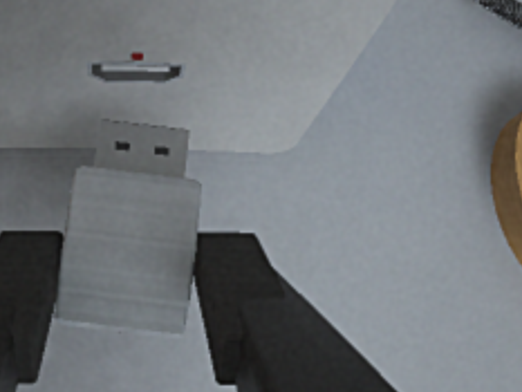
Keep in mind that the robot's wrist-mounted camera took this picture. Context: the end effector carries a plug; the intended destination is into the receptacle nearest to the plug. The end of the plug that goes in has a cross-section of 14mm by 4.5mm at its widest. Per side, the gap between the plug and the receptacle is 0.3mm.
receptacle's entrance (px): (135,72)
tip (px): (145,129)
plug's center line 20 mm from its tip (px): (129,250)
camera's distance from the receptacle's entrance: 9.9 cm
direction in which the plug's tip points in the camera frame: [0.12, -0.97, 0.21]
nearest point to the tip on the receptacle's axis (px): (135,128)
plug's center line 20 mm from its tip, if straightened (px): (144,250)
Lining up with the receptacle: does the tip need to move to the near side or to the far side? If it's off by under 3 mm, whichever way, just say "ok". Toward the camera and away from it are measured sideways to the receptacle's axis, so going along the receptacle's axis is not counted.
ok
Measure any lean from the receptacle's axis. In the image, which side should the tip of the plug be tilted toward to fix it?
Left
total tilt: 7°
